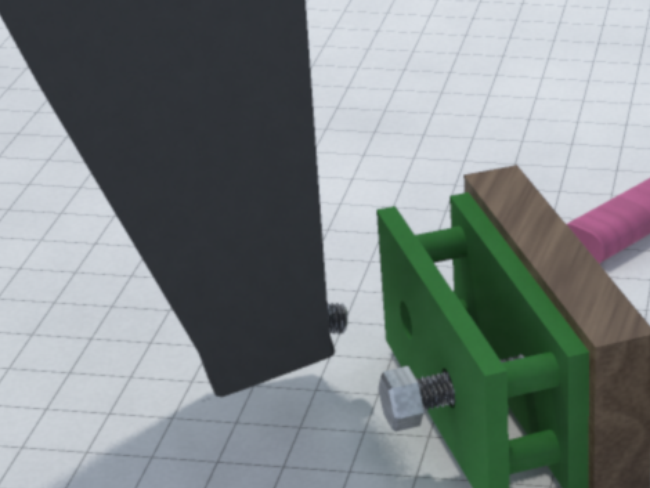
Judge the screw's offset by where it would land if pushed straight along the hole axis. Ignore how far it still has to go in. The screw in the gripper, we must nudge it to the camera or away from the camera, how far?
To the camera, 4 mm.
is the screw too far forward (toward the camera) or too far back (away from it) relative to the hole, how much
too far back, 4 mm
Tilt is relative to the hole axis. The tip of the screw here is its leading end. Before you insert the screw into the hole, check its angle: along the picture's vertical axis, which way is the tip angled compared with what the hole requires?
Down
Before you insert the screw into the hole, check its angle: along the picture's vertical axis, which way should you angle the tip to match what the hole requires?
Up
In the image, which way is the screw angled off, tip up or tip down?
Tip down
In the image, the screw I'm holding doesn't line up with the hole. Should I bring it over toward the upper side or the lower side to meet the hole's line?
lower
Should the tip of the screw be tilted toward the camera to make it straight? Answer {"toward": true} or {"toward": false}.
{"toward": true}
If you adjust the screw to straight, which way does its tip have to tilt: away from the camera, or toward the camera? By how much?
Toward the camera, 9 degrees
